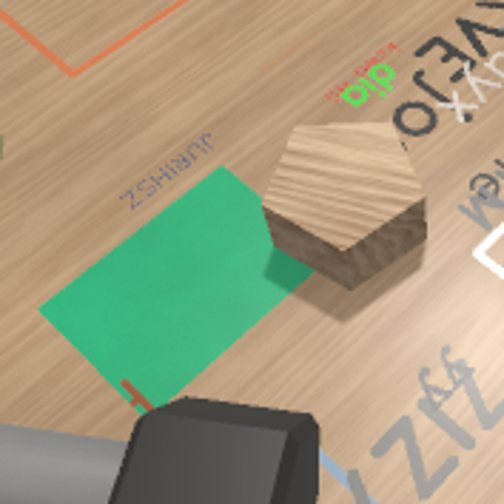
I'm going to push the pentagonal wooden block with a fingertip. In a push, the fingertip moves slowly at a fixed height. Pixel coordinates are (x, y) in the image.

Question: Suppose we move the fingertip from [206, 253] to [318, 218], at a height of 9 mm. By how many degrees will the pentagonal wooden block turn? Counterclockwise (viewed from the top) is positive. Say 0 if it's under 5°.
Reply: 0
